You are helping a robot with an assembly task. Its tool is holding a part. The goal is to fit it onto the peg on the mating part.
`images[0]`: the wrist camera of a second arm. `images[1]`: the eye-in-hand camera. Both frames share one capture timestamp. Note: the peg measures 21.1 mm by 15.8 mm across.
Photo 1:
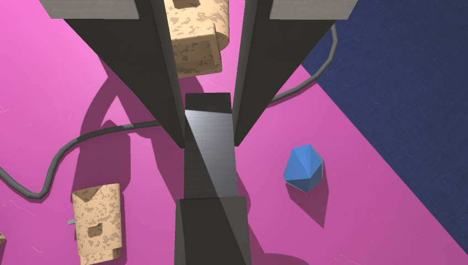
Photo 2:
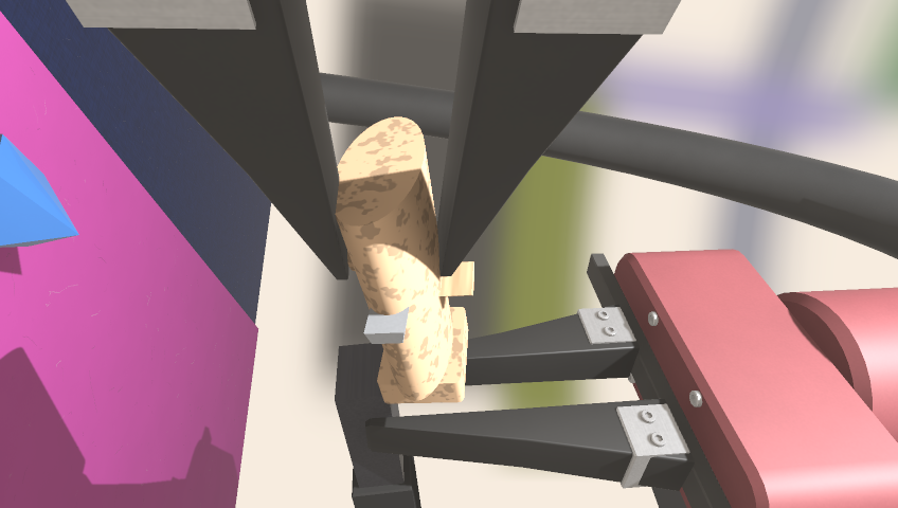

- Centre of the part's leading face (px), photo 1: (188, 59)
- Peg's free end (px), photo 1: (208, 102)
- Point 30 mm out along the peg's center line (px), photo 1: (206, 56)
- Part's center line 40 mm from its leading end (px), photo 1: (189, 6)
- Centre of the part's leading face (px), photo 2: (428, 363)
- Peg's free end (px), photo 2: (362, 369)
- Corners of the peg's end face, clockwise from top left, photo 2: (338, 346), (387, 341), (388, 394), (334, 400)
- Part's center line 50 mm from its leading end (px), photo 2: (394, 225)
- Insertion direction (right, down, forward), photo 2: [0.04, 0.78, 0.63]
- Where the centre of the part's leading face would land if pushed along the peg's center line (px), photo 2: (430, 383)
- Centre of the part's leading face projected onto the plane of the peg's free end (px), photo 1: (188, 75)
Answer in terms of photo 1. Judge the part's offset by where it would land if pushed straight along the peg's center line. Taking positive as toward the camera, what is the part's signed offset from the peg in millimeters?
+20.2 mm
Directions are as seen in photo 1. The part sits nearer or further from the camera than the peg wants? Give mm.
Nearer, 20.2 mm.
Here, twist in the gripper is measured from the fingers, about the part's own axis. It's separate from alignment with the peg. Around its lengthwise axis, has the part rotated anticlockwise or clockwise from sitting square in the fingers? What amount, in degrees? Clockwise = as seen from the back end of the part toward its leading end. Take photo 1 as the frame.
Clockwise, 10°
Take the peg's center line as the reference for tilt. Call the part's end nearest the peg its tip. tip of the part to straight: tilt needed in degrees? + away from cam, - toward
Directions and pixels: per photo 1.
+5°
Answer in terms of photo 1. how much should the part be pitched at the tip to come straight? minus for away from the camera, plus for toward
-5°
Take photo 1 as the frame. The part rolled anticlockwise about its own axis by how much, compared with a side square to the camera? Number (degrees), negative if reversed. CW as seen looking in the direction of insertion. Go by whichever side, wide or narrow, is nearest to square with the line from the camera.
-15
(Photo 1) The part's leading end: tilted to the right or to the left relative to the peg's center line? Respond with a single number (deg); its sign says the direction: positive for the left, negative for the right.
0
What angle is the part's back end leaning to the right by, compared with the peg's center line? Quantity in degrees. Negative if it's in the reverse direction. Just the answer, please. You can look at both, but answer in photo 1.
0
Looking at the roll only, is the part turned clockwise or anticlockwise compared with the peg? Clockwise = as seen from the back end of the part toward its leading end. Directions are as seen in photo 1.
Clockwise
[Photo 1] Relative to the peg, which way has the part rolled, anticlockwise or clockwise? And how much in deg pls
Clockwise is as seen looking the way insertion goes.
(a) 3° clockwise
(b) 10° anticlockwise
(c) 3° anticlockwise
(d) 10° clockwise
d
